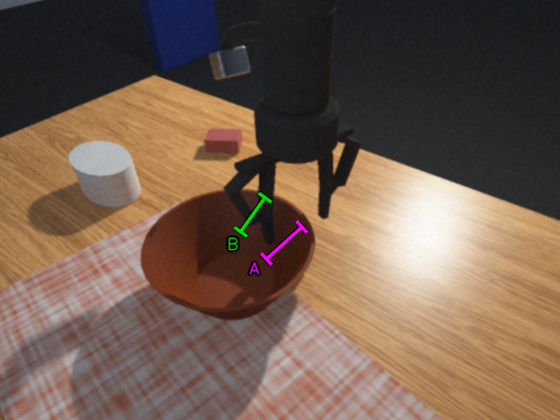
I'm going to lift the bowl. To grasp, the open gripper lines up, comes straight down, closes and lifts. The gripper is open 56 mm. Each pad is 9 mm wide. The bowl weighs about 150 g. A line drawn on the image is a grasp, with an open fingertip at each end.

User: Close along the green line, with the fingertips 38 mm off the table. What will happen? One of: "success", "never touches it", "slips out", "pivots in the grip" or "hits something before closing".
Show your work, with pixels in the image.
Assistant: Open fingertips: (240, 231) and (265, 197)
Way in: clear.
The fingers overlap it by 20 mm from their tips.
Width at the pads: 16 mm
Once gripped, the pads press on it about 15° from head-on.
Weight: about 150 g
Center of mass: (232, 266), 65 mm horizontally from the middle of where it's gripped
That's more twist than the pads can resist.
Answer: pivots in the grip
